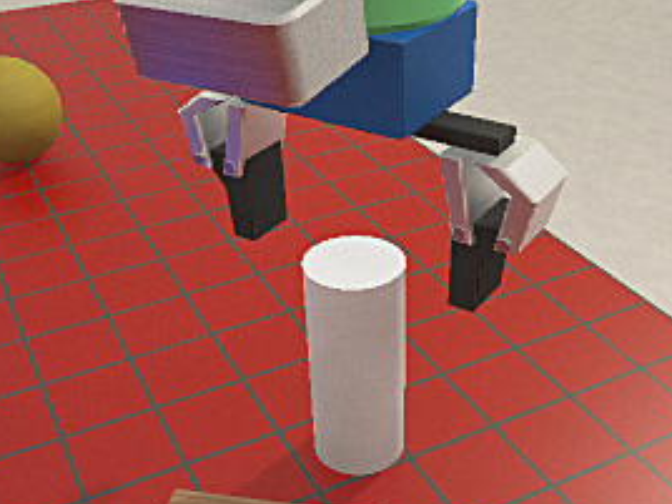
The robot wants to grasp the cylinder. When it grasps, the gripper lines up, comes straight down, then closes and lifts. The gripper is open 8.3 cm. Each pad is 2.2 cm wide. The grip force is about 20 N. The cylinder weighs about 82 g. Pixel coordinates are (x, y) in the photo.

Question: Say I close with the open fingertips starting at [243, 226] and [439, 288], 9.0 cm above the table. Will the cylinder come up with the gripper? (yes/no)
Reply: no
